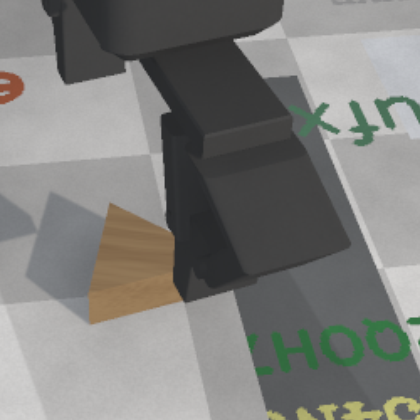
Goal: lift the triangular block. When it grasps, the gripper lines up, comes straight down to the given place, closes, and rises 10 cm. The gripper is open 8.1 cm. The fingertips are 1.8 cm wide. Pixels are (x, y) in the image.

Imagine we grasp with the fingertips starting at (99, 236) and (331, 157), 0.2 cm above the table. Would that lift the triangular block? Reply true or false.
false
